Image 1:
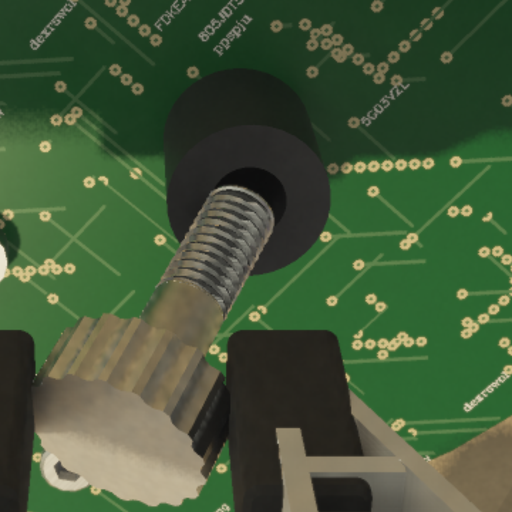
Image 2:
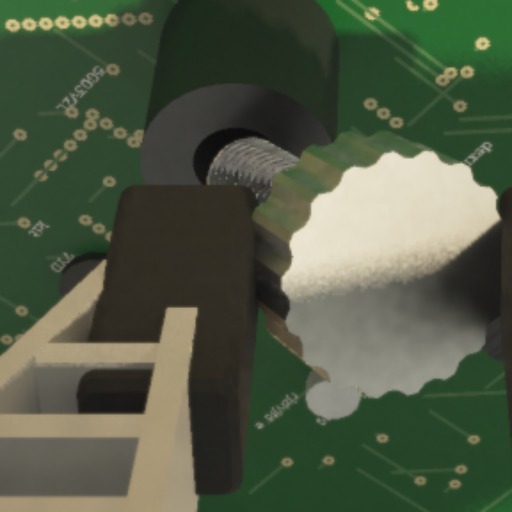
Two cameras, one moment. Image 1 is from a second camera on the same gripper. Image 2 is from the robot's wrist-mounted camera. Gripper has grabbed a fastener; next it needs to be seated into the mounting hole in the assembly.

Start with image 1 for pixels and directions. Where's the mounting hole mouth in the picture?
(248, 202)
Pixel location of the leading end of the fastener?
(242, 210)
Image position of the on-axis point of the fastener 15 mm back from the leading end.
(168, 343)
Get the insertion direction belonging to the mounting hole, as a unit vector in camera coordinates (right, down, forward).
[0.00, -0.47, 0.88]
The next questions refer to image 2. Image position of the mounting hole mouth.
(238, 164)
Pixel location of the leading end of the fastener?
(246, 178)
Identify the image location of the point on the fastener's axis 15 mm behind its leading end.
(332, 232)
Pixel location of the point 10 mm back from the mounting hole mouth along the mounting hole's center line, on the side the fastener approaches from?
(228, 257)
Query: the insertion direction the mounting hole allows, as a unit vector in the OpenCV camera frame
[0.00, -0.60, 0.80]
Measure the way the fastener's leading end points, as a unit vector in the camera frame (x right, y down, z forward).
[-0.41, -0.22, 0.88]
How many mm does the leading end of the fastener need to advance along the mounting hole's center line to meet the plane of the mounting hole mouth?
2 mm
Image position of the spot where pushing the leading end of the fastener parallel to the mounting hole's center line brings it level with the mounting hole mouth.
(247, 164)
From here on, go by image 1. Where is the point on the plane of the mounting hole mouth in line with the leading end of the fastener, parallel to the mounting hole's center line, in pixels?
(240, 202)
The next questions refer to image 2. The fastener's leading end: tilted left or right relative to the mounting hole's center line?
Left
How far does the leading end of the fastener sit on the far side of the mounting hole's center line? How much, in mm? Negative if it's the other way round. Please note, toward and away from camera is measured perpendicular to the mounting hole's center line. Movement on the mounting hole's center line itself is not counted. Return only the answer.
0
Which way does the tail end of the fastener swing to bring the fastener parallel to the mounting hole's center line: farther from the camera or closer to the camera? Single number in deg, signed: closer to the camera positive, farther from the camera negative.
-26
